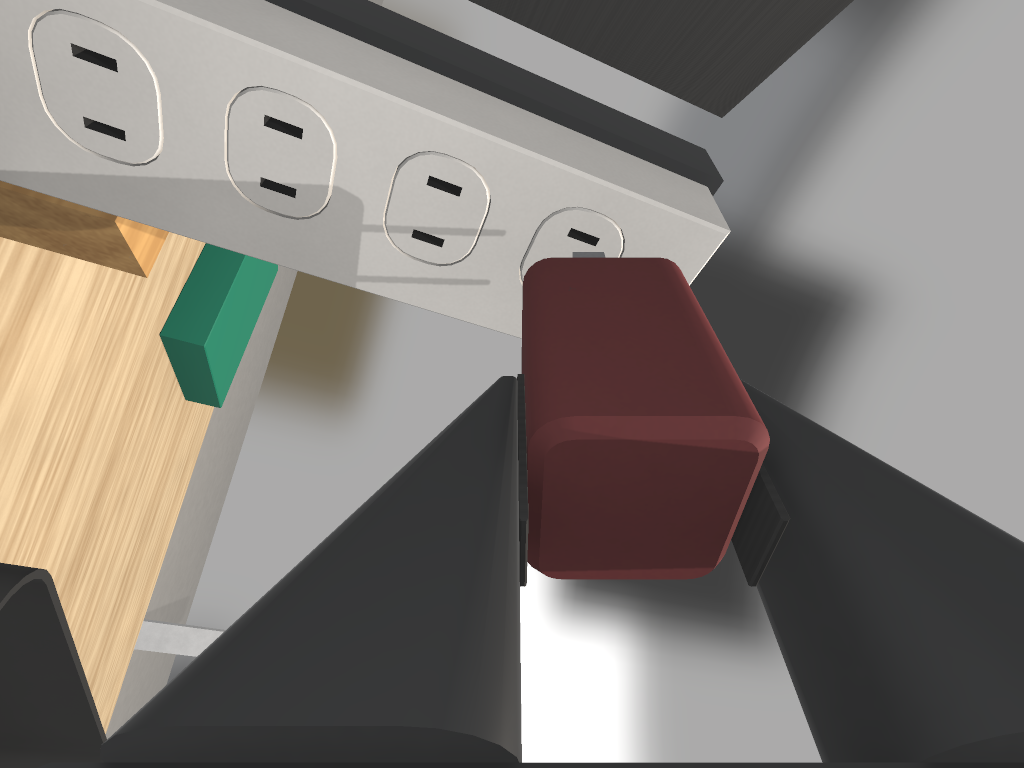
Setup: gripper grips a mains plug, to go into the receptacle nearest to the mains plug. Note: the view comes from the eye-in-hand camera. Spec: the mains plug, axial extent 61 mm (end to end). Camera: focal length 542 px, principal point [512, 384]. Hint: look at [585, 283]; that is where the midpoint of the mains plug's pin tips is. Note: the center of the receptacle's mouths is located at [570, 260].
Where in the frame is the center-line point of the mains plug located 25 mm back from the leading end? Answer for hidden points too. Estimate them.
[600, 350]
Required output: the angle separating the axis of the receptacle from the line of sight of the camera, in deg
33
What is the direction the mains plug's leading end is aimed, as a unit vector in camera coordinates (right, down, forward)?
[0.00, -0.62, 0.79]
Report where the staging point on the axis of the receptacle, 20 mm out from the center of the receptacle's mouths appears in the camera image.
[577, 317]
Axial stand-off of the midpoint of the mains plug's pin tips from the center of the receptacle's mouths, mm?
9.8 mm
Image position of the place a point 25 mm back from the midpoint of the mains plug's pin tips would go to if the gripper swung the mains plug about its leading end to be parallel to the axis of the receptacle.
[597, 365]
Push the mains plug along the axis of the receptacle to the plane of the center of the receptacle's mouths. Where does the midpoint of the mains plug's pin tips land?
[581, 257]
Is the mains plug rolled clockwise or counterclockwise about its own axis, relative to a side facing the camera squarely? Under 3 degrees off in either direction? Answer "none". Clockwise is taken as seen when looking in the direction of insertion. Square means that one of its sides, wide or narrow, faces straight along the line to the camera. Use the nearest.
Clockwise
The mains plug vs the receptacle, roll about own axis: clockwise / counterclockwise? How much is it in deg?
21 degrees counterclockwise
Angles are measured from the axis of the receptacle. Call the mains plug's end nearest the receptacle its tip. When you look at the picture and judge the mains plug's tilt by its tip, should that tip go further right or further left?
The tip should go further right.
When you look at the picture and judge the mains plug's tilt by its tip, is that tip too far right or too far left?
The tip is too far left.
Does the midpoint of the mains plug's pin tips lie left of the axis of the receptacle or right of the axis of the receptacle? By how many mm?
2.4 mm right
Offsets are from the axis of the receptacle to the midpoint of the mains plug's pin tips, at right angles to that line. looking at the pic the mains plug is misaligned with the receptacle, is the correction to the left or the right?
to the left
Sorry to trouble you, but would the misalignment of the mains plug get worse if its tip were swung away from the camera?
Yes
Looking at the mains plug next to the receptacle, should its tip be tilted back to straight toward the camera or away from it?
Its tip should be tilted back toward the camera.
